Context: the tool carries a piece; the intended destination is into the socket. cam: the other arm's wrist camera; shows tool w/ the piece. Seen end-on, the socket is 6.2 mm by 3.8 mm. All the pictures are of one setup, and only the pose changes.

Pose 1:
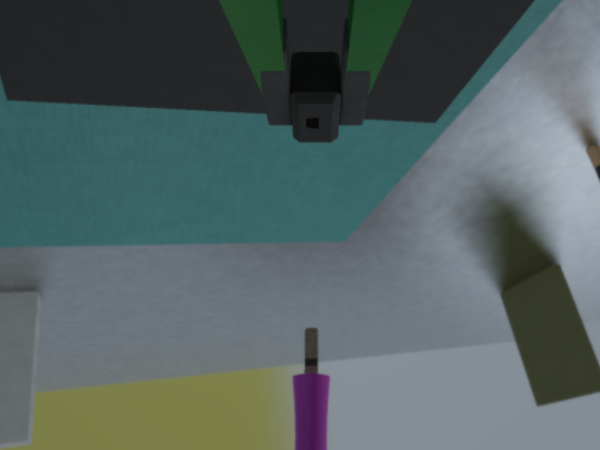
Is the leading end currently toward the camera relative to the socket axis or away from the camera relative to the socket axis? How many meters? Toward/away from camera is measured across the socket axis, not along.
0.0000 m

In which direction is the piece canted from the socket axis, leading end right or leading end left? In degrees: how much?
0°

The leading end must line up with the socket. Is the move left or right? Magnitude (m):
0.0000 m

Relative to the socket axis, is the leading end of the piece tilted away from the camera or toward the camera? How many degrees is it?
0°
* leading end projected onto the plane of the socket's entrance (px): [312, 123]

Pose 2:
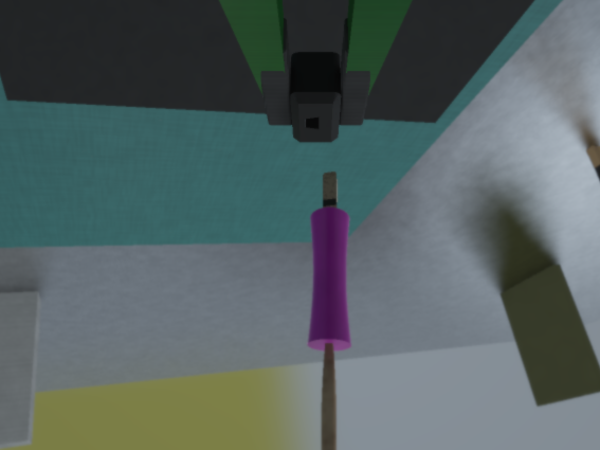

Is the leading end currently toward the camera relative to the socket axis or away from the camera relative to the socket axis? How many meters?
0.0194 m toward

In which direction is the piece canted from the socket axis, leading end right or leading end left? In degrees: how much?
1° right

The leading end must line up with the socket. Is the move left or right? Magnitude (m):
0.0046 m left

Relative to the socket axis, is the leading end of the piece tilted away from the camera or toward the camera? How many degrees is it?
0°
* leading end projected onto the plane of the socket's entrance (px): [328, 81]

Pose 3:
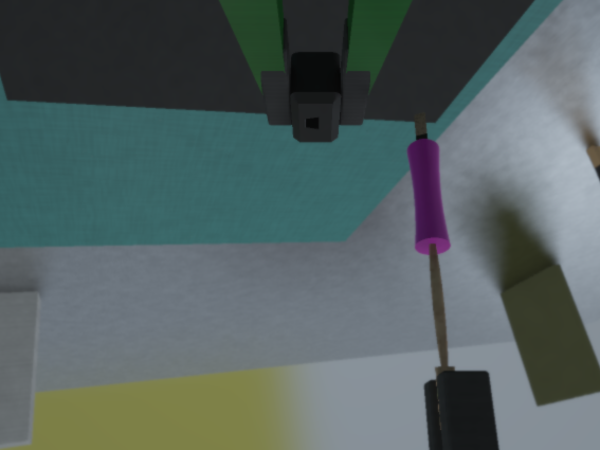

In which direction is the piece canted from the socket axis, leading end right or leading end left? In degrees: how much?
0°

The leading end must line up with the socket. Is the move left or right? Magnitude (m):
0.0310 m left

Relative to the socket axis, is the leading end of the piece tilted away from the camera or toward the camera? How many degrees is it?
0°
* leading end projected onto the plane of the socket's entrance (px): [419, 116]

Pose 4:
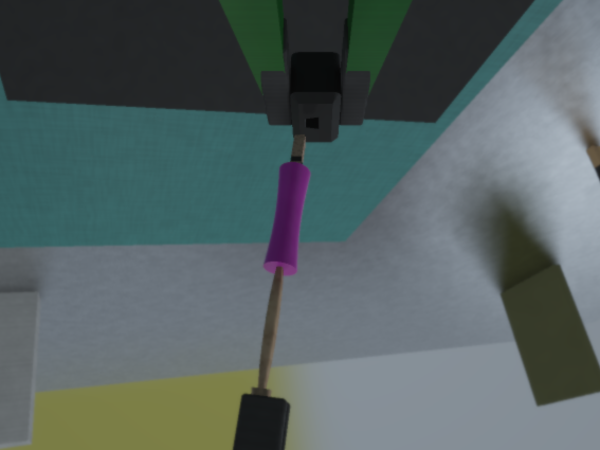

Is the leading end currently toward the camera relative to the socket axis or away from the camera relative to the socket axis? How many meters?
0.0009 m away

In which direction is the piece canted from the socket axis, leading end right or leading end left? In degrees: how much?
7° right

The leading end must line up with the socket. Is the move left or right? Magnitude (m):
0.0034 m right

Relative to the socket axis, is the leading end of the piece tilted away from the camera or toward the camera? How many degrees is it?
2° toward
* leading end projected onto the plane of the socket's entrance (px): [300, 125]

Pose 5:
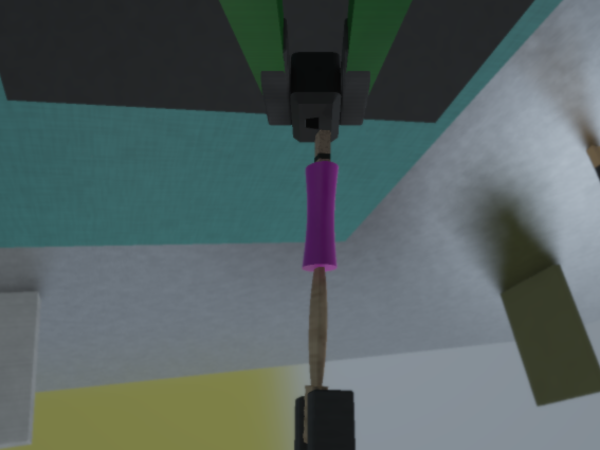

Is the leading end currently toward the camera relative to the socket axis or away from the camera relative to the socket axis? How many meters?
0.0001 m toward

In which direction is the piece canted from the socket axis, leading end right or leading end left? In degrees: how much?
2° right

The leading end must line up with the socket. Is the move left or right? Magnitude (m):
0.0030 m left

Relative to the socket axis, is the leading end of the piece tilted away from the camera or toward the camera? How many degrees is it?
8° toward
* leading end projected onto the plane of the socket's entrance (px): [322, 123]

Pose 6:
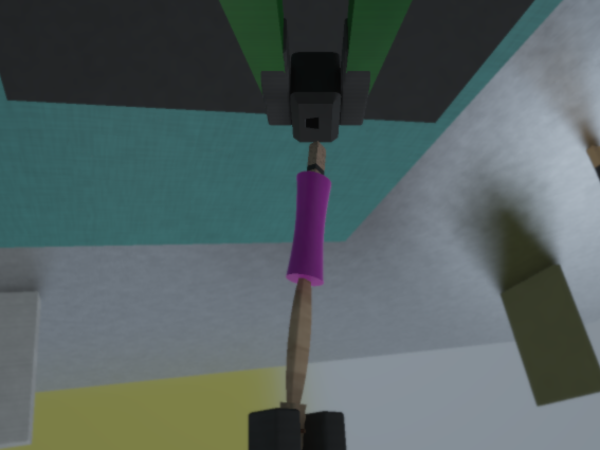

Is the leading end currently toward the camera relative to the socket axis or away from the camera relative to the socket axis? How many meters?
0.0000 m

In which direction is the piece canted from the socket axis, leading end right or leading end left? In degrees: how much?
5° right

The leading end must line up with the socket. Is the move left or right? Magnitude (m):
0.0015 m left

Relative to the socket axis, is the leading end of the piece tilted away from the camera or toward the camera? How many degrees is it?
3° toward
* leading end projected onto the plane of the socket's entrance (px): [317, 123]

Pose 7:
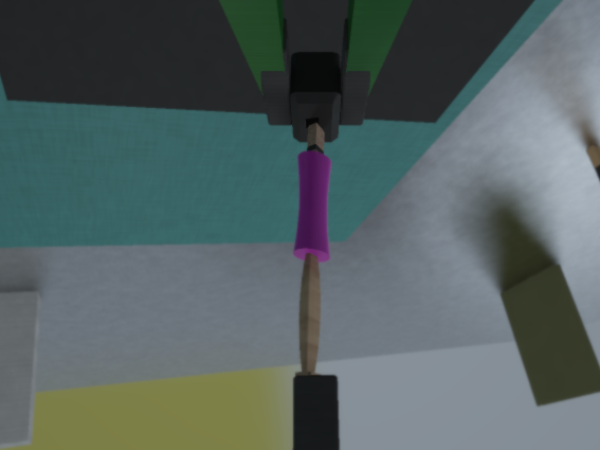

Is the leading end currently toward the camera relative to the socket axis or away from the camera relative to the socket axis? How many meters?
0.0016 m away

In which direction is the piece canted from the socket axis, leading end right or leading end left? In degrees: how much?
2° right

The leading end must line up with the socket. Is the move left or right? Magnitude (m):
0.0011 m left

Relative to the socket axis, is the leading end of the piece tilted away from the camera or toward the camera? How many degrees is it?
2° toward
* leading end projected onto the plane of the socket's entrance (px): [315, 126]

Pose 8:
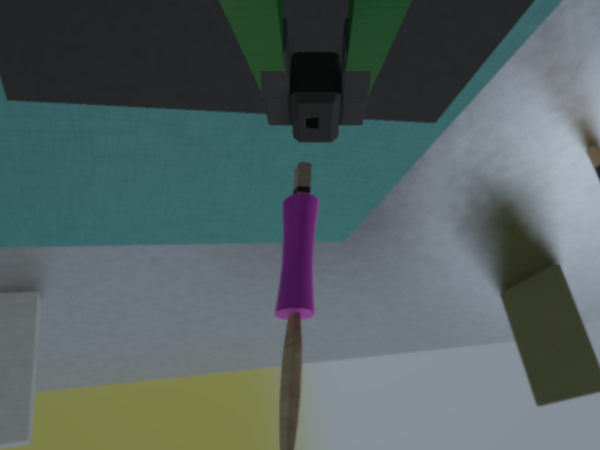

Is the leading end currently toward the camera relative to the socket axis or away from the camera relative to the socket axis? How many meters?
0.0081 m toward

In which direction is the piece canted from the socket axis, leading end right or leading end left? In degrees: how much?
2° right

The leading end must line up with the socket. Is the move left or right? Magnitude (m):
0.0025 m right

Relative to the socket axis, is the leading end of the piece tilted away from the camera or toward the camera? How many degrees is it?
0°
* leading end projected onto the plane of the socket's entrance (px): [303, 106]
